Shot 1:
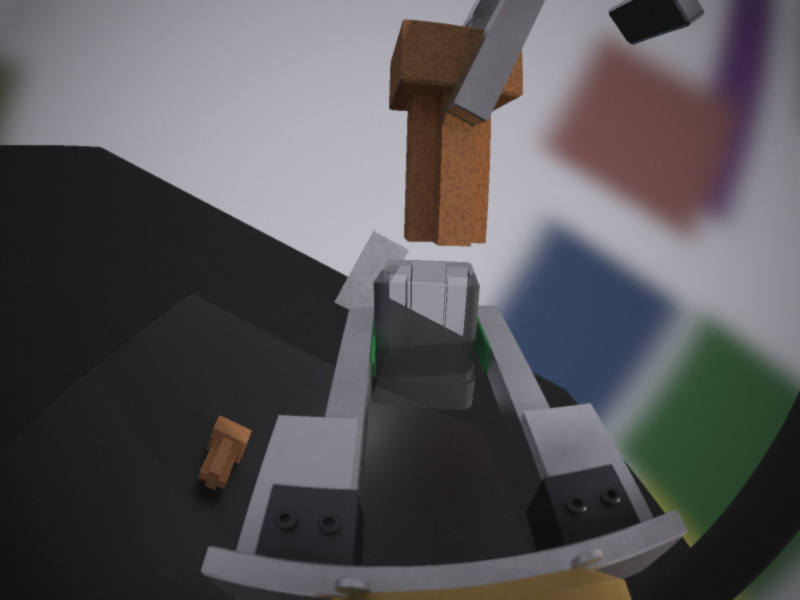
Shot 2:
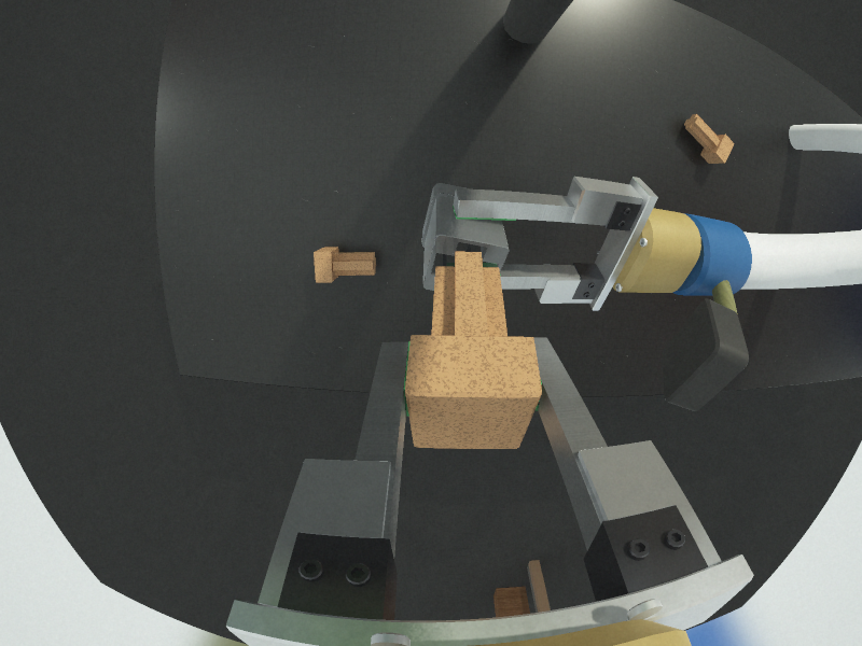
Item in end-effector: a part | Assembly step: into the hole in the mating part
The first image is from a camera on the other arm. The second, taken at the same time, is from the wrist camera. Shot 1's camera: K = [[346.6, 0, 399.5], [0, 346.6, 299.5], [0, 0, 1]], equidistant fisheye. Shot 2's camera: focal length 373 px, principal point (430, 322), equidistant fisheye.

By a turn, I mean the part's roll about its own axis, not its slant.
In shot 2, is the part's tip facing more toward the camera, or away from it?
away
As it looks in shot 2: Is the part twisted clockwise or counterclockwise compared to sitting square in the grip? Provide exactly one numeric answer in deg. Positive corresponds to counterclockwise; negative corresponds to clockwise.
0
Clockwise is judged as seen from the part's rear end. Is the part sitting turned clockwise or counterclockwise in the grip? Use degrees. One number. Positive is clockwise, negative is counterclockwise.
0
